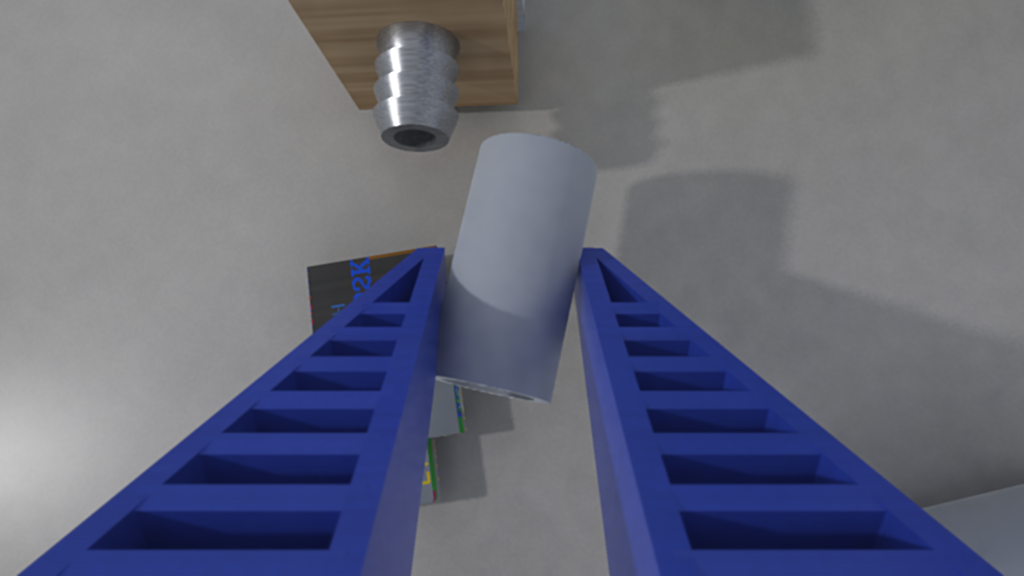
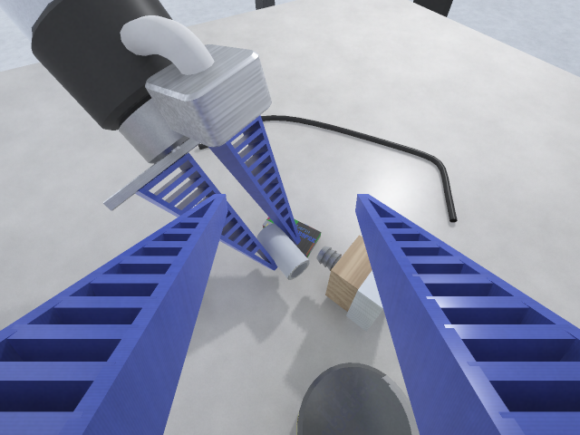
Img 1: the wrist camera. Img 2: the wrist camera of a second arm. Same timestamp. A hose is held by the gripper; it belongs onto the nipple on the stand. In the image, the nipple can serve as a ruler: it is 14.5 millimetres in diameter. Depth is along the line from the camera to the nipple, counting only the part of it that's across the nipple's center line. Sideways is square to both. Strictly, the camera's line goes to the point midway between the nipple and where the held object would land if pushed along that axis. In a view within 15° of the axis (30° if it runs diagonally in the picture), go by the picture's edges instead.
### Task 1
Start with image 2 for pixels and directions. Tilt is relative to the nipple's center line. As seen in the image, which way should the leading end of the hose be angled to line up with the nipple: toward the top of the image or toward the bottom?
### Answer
top

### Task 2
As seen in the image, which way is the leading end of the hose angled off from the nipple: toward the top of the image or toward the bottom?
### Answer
bottom

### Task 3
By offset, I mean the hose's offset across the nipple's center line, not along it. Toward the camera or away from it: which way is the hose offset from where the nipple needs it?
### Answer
Toward

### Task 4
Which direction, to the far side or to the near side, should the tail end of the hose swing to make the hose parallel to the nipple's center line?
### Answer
near side

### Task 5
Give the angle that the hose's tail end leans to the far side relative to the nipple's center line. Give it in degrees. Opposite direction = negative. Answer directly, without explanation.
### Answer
3

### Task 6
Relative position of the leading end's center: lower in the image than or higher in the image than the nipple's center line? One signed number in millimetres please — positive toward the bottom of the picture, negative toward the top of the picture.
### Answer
19.4

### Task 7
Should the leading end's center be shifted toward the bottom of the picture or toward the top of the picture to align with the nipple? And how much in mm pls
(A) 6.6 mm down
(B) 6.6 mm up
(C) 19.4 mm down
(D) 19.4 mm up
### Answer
D
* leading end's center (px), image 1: (539, 160)
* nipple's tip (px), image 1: (415, 138)
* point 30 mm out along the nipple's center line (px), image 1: (410, 316)
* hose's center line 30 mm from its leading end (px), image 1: (499, 336)
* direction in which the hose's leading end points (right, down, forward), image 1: [0.21, -0.95, 0.21]
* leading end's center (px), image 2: (299, 270)
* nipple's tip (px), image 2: (321, 252)
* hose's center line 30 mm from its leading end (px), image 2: (273, 240)
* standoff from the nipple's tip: 3.9 mm
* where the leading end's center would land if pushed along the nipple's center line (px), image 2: (303, 273)
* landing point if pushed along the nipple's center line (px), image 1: (538, 137)

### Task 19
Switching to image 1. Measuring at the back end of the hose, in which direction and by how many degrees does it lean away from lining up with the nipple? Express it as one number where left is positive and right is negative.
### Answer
+12°
